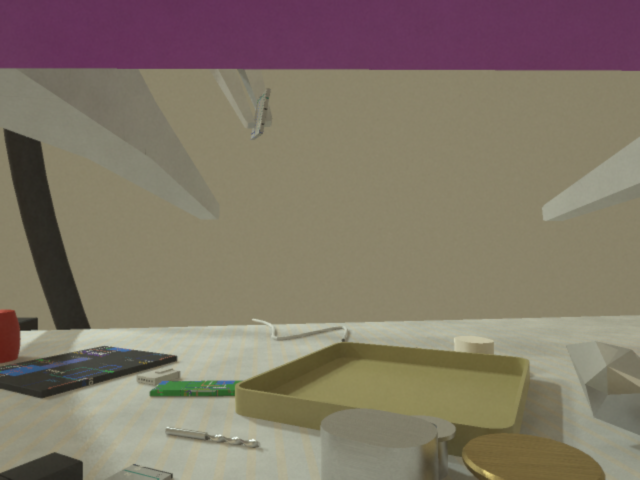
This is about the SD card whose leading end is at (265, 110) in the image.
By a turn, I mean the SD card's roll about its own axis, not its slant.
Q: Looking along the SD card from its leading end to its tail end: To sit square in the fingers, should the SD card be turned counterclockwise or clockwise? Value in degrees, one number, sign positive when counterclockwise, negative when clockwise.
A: 19
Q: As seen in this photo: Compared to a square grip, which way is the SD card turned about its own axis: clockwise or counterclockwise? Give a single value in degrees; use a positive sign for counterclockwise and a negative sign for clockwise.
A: -19
